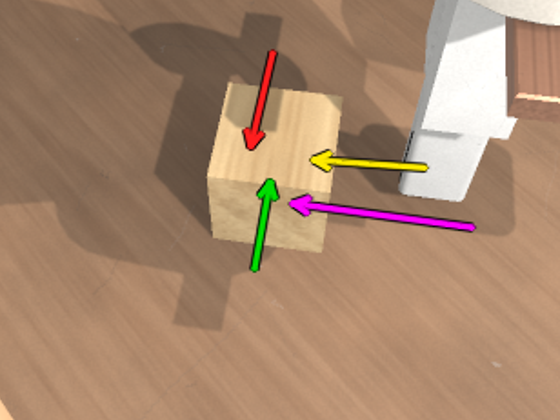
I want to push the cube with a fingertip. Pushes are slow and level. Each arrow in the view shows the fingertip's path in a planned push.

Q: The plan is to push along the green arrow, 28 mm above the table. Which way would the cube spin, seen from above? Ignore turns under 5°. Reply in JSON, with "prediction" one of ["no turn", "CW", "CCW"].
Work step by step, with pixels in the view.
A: The push goes from (254, 268) to (270, 182).
In the view, it goes mostly up.
The center of mass is at (276, 169). Projected to the push's height, it's at (276, 149).
The push's line passes through the center of mass.
Pushing up, through the center of mass, slides it with almost no turn.
Answer: {"prediction": "no turn"}
